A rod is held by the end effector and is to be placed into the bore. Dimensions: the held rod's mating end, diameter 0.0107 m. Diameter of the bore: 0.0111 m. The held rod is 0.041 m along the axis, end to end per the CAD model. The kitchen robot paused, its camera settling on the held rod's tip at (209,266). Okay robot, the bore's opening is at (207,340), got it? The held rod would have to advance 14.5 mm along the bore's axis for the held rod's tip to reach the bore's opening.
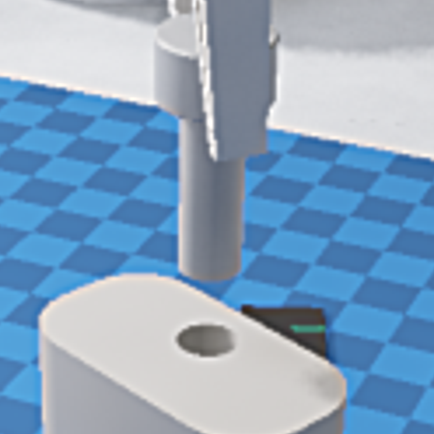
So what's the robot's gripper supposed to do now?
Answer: It's lined up and straight, so push it straight in.
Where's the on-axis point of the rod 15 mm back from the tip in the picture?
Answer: (212,185)
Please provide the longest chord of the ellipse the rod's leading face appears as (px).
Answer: 63 px
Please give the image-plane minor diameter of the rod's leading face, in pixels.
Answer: 30 px
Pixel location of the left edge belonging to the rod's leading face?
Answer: (178,265)
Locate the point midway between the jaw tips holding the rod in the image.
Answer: (223,120)
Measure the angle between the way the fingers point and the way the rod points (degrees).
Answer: 6°
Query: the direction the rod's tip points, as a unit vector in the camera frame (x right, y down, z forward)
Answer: [-0.02, 0.81, 0.59]
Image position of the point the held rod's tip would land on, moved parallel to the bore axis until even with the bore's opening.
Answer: (207,340)
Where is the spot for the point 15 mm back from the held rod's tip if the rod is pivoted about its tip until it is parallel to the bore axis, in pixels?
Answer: (212,185)
